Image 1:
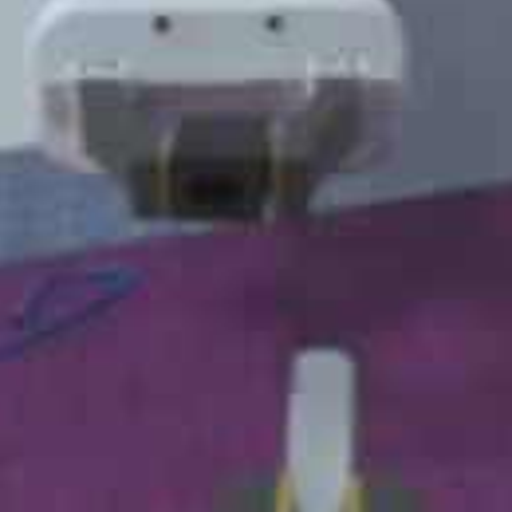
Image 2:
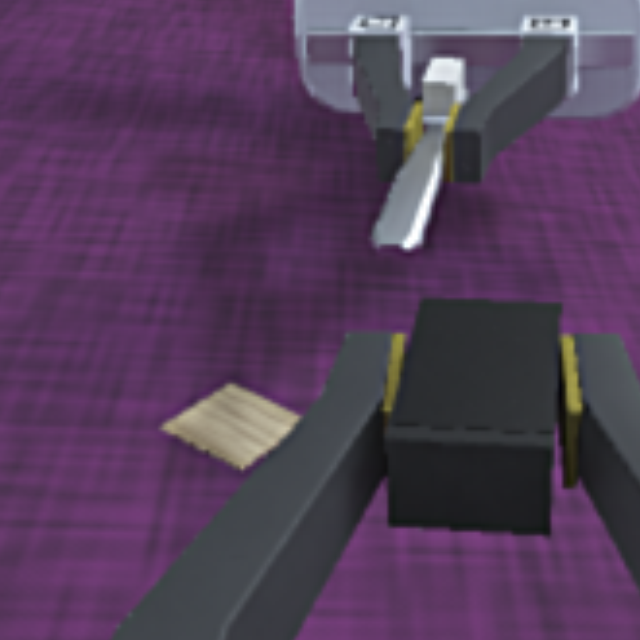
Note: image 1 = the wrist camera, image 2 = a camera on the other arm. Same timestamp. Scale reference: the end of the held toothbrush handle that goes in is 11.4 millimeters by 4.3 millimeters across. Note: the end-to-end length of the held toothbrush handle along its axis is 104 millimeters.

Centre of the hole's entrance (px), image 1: (215, 190)
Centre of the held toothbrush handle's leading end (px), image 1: (324, 356)
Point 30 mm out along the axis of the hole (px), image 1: (203, 232)
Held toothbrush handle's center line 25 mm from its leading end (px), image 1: (322, 415)
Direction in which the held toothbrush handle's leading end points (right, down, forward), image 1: [0.05, -0.56, 0.82]
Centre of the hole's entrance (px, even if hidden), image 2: (490, 341)
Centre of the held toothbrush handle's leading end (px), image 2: (392, 250)
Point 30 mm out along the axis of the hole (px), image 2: (503, 258)
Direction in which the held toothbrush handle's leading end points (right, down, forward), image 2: [-0.12, 0.54, -0.84]
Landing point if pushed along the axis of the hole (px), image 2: (340, 405)
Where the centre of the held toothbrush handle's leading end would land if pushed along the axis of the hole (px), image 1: (324, 251)
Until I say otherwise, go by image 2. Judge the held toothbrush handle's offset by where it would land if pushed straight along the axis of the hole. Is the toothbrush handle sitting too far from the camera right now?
Yes
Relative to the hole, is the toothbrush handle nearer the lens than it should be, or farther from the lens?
Farther
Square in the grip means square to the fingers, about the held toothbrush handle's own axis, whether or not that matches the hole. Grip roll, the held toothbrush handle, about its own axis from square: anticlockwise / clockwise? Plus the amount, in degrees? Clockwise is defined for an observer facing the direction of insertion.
0.0°
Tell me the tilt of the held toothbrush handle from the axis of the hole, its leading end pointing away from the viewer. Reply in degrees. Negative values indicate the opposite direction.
-0.1
